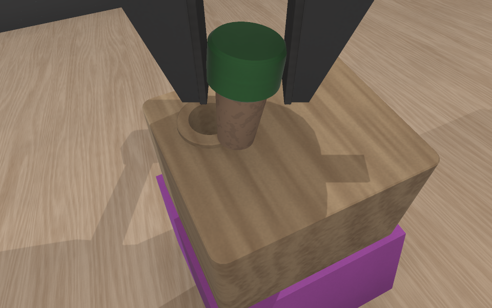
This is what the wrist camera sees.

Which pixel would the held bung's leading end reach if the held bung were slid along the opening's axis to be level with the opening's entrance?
[236, 148]
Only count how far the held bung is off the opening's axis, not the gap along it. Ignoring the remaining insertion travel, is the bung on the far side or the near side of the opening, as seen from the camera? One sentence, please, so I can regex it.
It is on the near side.
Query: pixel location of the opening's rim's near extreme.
[211, 134]
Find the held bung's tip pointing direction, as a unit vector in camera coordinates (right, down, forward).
[-0.11, 0.68, 0.73]
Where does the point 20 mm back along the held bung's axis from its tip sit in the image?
[242, 82]
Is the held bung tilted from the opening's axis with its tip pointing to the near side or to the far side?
near side
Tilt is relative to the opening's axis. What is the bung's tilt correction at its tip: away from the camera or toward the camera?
The tip needs 4° away from the camera.
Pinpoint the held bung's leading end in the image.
[235, 136]
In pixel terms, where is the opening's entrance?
[210, 118]
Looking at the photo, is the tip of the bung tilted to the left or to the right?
To the left.
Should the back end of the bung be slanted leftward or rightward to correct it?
It should be slanted leftward.
